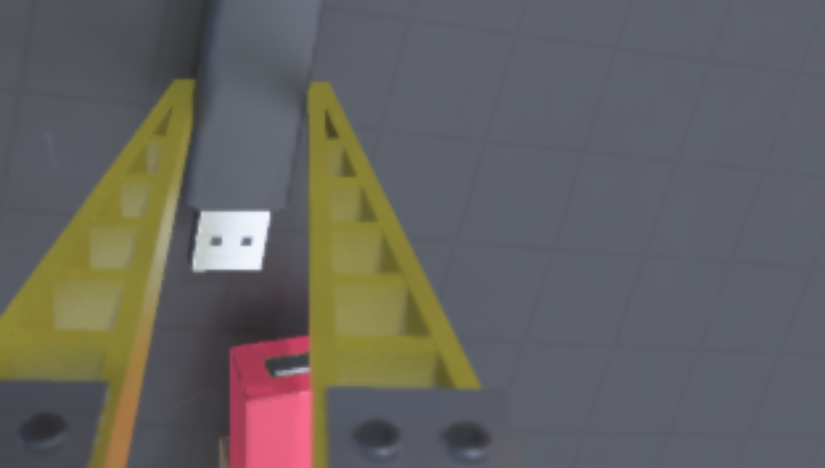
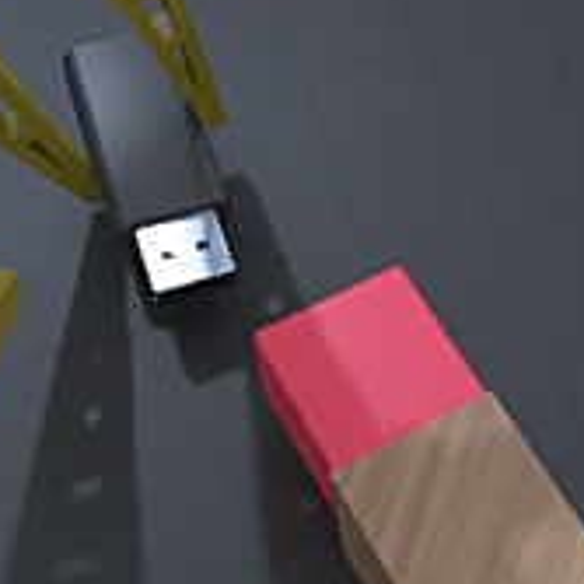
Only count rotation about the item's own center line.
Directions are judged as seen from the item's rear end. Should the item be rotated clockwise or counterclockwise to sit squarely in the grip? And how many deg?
clockwise, 17°

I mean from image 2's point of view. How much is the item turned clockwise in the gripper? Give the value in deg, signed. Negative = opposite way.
17

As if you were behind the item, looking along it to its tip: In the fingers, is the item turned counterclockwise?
yes
